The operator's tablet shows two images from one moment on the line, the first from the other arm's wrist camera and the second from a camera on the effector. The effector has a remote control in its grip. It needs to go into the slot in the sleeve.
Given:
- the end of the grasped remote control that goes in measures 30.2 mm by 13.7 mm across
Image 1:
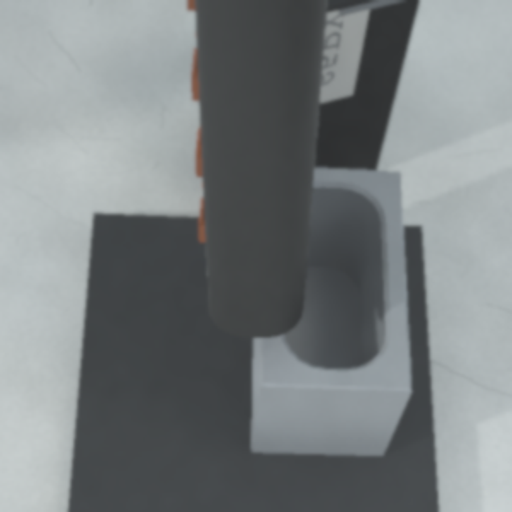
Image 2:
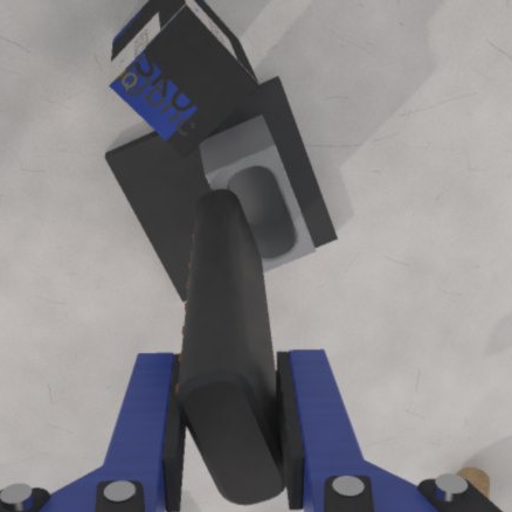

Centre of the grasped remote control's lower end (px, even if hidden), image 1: (258, 261)
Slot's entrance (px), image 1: (334, 272)
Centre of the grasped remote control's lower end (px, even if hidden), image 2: (229, 235)
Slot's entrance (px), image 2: (263, 215)
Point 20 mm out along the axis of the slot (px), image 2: (272, 245)
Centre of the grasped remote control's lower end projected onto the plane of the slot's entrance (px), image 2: (228, 230)
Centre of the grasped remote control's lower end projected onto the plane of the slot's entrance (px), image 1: (257, 271)
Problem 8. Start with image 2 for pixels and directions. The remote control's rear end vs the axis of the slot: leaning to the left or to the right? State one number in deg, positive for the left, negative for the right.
+3
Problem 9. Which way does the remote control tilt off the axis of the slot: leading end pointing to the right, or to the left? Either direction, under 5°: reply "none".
none
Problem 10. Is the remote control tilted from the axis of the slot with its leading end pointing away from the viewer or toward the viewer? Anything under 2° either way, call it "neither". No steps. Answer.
Away
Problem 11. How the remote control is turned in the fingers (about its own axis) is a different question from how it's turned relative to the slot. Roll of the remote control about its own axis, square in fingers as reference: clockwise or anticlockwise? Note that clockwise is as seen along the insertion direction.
Anticlockwise
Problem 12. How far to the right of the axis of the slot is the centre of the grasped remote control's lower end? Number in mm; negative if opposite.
-11.6
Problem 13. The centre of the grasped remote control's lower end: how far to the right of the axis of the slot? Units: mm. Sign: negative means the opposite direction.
-11.6
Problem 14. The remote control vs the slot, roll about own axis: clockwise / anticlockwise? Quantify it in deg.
Clockwise, 2°
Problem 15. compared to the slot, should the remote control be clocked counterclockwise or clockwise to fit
counterclockwise
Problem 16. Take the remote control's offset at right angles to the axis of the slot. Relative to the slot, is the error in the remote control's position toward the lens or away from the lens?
Away from the lens
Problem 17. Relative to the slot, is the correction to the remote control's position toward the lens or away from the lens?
Toward the lens
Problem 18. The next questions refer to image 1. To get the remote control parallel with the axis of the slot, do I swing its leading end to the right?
No
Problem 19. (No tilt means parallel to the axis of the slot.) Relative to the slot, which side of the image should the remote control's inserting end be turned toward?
Left
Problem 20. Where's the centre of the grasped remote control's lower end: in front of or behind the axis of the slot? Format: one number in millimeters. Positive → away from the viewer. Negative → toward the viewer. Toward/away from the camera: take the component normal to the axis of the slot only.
-2.0
